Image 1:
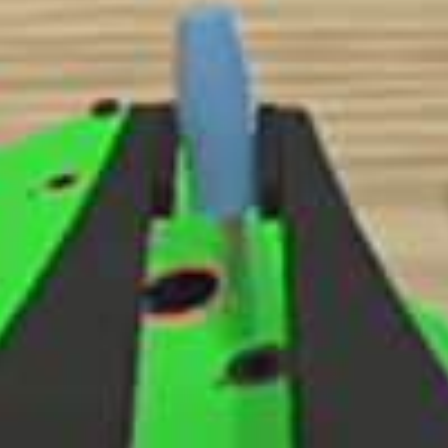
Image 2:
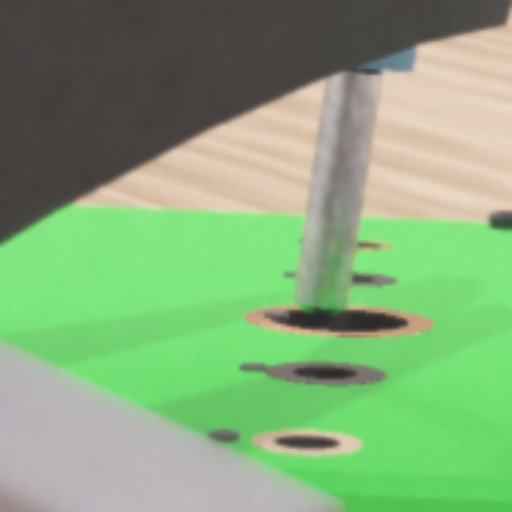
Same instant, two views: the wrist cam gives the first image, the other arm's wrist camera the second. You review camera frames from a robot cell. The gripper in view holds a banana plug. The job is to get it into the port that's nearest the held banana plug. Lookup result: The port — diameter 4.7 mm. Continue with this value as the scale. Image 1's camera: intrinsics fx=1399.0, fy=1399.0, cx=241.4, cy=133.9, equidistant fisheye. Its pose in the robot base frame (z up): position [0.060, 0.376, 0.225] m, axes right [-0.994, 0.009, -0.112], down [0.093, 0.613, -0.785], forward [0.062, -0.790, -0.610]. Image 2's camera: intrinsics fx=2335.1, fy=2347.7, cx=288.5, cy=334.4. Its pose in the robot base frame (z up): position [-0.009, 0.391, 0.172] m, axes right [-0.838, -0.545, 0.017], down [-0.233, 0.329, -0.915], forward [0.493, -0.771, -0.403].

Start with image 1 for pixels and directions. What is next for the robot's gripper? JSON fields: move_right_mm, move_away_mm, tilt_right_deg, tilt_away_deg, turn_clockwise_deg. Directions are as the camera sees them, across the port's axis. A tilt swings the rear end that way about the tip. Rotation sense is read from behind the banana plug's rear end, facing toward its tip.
{"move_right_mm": 0.9, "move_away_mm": -0.7, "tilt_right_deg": -7, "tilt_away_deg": 0, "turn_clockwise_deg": 0}
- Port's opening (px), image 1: (259, 365)
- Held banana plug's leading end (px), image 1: (243, 334)
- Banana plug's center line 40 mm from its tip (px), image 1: (202, 18)
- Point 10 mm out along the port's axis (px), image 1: (240, 296)
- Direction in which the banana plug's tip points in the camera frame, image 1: [0.11, 0.90, 0.41]
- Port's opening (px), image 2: (325, 373)
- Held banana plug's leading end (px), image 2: (319, 310)
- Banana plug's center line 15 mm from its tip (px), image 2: (350, 103)
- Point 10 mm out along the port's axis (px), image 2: (330, 234)
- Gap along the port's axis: 4 mm
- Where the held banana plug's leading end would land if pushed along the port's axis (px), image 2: (317, 370)
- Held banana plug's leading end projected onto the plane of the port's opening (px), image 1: (251, 364)

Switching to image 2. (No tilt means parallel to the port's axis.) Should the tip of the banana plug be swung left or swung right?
It should be swung right.
